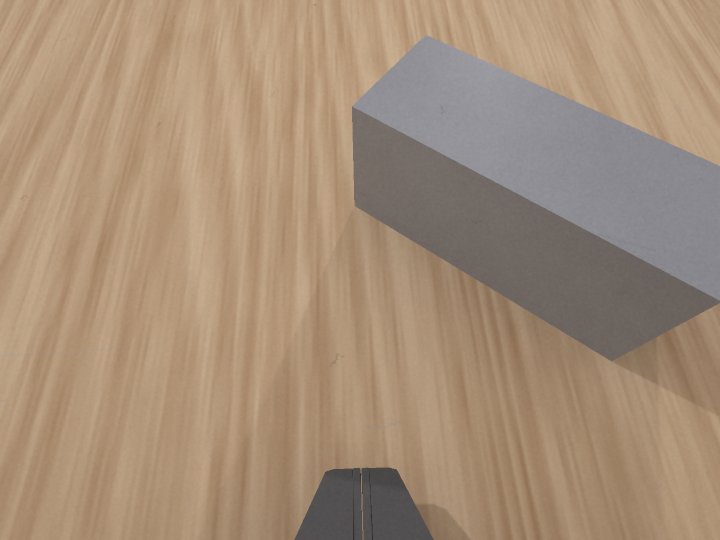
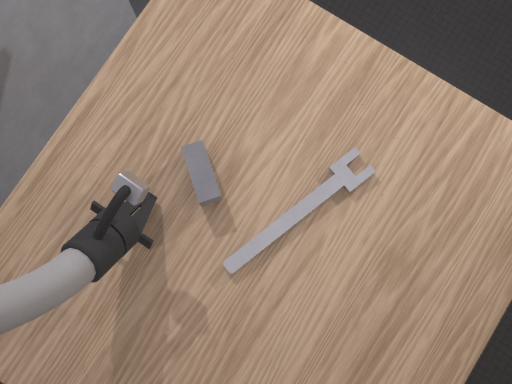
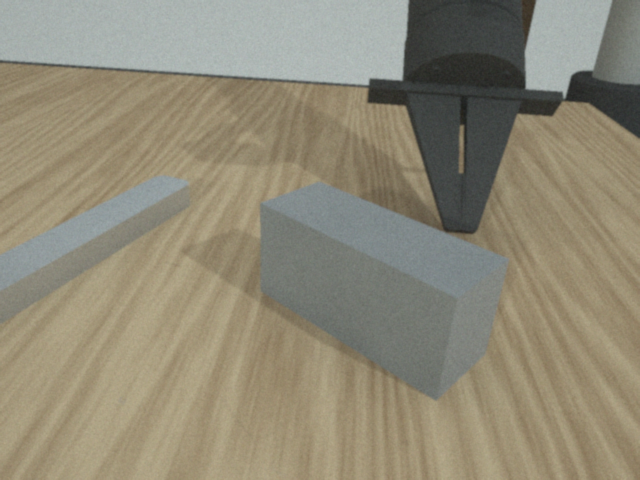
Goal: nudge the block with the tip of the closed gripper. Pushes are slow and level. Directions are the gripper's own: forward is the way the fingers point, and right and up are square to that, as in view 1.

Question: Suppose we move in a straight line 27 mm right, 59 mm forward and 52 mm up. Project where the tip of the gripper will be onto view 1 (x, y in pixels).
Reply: [442, 183]

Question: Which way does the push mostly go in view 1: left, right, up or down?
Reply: up

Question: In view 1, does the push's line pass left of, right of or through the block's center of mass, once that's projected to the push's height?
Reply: Left of it

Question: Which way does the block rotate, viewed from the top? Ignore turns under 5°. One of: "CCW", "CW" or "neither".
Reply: CW
